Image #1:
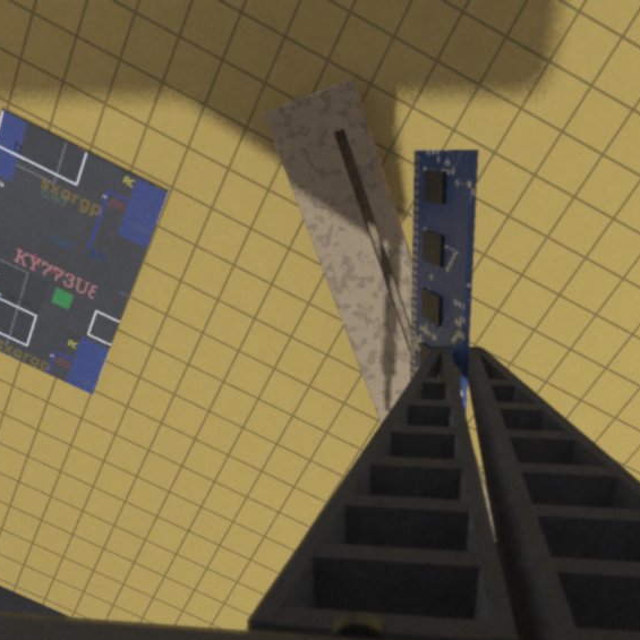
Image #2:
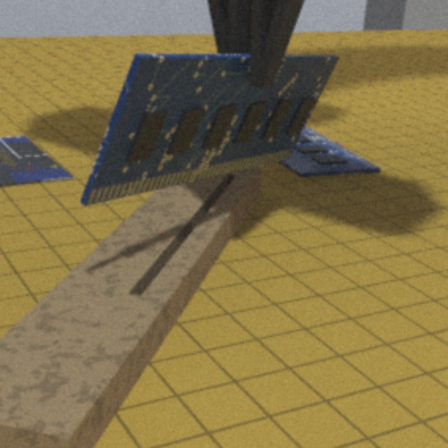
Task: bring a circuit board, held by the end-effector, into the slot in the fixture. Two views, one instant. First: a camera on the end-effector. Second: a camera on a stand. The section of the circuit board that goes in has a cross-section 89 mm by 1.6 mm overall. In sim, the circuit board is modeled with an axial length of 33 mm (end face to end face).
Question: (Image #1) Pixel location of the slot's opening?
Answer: [392, 286]

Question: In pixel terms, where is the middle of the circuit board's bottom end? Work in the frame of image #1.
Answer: [413, 324]

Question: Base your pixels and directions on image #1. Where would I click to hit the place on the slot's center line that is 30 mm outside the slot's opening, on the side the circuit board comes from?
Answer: [390, 324]

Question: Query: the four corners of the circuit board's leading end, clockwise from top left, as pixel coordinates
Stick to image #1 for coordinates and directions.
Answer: [413, 159], [419, 159], [413, 466], [408, 467]

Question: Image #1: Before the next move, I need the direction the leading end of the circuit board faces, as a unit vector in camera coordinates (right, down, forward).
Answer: [-0.23, -0.27, 0.93]

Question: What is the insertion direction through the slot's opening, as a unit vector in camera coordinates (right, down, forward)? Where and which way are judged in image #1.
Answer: [0.10, -0.39, 0.92]

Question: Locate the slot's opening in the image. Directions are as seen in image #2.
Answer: [192, 223]

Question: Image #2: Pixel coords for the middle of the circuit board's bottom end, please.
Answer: [202, 177]

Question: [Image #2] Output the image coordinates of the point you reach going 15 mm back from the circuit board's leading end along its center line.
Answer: [226, 124]

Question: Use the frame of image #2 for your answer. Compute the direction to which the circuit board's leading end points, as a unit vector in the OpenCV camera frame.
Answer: [-0.38, 0.81, 0.45]

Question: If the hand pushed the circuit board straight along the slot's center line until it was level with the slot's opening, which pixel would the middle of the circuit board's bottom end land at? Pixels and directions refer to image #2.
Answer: [199, 235]

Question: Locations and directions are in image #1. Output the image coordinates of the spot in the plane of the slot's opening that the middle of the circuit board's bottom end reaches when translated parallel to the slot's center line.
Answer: [412, 304]

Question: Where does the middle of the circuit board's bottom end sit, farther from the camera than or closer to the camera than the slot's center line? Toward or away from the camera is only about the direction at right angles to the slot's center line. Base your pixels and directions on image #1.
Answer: Farther

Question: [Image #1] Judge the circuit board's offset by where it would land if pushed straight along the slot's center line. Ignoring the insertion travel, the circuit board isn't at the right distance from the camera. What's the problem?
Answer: It's too far from the camera.

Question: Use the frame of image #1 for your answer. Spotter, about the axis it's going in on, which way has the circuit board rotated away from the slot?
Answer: Clockwise

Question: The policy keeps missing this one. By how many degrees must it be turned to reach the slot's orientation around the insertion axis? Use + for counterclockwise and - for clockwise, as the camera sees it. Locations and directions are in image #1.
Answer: 20°

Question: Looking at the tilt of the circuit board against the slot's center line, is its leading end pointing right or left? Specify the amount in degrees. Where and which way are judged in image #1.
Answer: 19° left

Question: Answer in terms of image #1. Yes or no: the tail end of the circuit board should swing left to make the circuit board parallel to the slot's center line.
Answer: Yes

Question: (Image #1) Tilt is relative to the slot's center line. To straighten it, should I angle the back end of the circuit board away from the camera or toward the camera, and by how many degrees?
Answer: Away from the camera, 6 degrees

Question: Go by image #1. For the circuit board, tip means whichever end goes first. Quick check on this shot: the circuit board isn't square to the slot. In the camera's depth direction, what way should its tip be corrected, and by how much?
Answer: Toward the camera, 6°

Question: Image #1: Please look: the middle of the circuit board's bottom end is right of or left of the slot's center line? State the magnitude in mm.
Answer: 5.8 mm right

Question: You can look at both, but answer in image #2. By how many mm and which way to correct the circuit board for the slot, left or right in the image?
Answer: 1.9 mm left
